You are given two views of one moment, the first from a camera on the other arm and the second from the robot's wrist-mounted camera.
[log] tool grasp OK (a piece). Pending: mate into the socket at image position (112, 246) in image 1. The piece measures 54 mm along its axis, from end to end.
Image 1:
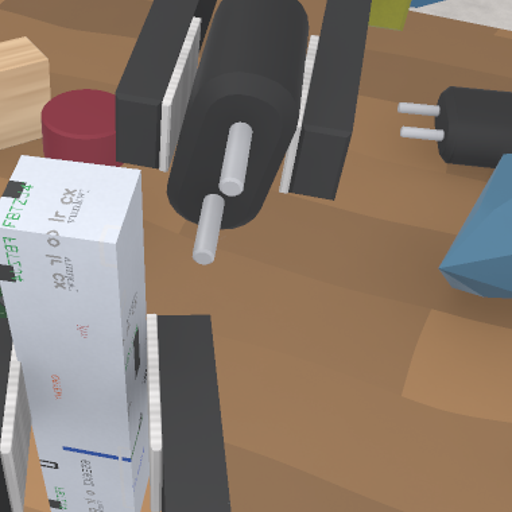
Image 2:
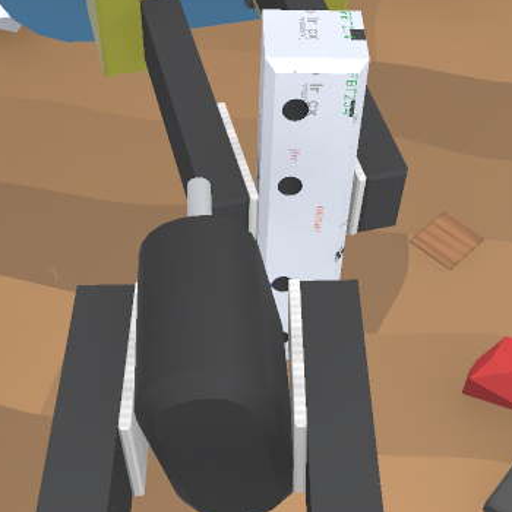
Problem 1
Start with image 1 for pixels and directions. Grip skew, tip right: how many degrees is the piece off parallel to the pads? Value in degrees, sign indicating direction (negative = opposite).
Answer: 3.2
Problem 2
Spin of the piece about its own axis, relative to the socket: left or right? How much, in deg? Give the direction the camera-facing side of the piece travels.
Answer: Right, 13.7°
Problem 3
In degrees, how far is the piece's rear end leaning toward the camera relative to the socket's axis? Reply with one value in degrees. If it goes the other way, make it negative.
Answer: -0.7
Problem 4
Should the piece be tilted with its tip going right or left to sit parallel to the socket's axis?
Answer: Left
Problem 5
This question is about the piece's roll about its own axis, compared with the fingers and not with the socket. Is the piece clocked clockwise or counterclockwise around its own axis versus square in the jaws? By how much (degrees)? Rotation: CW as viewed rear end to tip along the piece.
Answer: Counterclockwise, 10.6°
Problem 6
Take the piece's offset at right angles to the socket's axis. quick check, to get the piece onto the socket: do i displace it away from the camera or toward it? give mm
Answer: toward the camera, 2.3 mm
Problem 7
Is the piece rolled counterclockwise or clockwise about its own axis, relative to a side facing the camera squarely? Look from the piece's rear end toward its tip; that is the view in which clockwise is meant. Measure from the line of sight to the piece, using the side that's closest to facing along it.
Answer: Counterclockwise
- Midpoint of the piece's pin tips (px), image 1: [216, 225]
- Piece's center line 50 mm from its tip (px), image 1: [244, 71]
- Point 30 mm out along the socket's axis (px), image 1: [149, 139]
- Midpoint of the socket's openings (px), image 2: [292, 149]
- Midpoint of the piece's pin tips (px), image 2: [211, 221]
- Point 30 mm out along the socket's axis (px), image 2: [301, 257]
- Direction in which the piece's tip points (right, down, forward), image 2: [-0.07, -0.75, 0.66]
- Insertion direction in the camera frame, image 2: [-0.03, -0.74, 0.67]
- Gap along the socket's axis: 0.0146 m
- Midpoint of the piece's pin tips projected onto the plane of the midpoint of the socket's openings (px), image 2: [211, 171]
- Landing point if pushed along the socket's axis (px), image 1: [202, 282]
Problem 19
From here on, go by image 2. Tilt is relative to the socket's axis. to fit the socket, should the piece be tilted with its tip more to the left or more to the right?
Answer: right
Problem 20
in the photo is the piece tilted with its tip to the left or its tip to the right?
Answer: left
